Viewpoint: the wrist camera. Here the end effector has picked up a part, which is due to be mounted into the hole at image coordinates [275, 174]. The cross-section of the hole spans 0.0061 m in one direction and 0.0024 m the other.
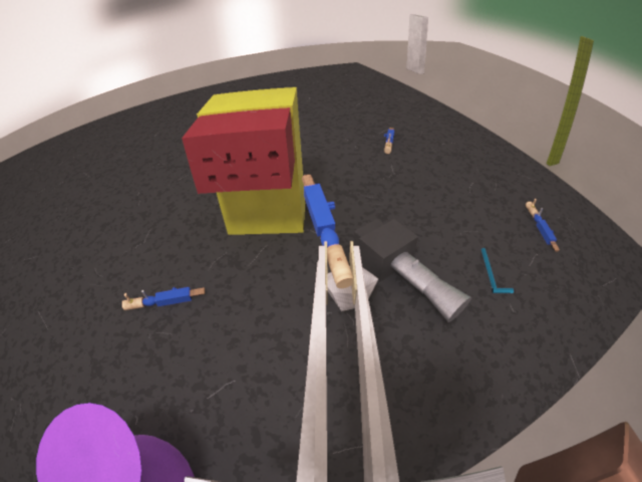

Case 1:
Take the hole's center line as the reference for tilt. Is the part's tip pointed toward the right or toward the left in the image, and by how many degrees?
Toward the left, 16°

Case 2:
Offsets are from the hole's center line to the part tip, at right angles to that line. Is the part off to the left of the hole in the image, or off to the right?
It's off to the right.

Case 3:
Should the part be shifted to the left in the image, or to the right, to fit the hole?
It should be shifted to the left.

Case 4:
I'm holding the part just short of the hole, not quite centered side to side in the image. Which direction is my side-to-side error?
Rightward.

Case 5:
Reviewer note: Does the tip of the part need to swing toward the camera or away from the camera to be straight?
The tip needs to swing 5° away from the camera.

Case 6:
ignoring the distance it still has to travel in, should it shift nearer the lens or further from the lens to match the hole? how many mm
further from the lens, 18 mm
